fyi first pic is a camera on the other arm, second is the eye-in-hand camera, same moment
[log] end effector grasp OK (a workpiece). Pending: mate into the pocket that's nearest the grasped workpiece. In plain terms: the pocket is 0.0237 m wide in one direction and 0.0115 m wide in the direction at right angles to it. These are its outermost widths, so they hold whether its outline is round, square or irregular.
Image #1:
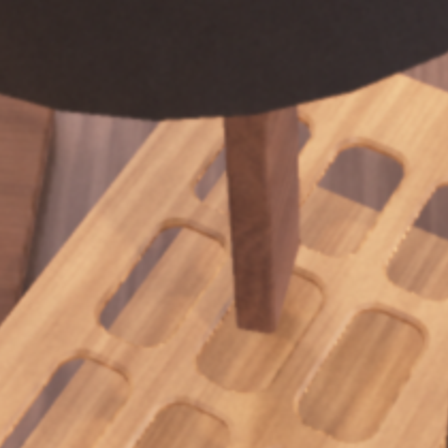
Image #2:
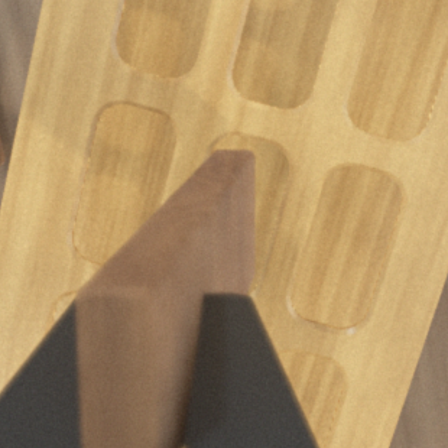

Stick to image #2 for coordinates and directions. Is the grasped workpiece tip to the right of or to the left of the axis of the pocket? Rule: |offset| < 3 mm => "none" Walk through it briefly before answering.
Tip at (234, 215), pocket at (234, 220)
Gap along the axis ≈ 6.6 mm
Pushed straight in, it lands at (236, 204)
Its miss has a component of 2.5 px right
Scale that way ≈ 7.02 px/mm
Offset = 2.5 / 7.02 = 0.4 mm
=> none

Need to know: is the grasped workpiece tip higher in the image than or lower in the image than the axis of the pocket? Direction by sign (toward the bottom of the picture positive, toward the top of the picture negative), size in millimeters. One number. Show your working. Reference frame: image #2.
Tip at (234, 215), pocket at (234, 220)
Gap along the axis ≈ 6.6 mm
Pushed straight in, it lands at (236, 204)
Its miss has a component of 16.0 px toward the top of the picture
Scale that way ≈ 6.87 px/mm
Offset = 16.0 / 6.87 = 2.3 mm
=> -2.3

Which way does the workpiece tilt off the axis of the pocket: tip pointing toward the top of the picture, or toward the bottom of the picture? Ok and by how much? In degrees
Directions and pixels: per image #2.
0°

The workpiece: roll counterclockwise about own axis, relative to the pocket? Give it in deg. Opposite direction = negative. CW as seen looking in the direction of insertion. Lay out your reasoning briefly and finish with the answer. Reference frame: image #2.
Across its tip, its midline runs from (217, 214) to (251, 215)
Matched to the pocket, that would run from (217, 210) to (250, 219)
So it's rolled about 15° counterclockwise
=> 15

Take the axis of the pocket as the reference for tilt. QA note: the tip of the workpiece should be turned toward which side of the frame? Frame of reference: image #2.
Left

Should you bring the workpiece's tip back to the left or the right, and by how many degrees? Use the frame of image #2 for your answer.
The left, 4°
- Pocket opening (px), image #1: (260, 324)
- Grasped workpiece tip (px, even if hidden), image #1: (268, 285)
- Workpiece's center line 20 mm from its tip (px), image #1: (265, 191)
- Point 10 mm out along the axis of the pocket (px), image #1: (263, 282)
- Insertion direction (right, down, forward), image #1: [0.01, 0.60, 0.80]
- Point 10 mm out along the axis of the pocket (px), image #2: (230, 237)
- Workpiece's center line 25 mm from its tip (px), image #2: (204, 263)
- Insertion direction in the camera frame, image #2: [0.06, -0.26, 0.96]
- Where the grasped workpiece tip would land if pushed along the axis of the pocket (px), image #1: (266, 313)
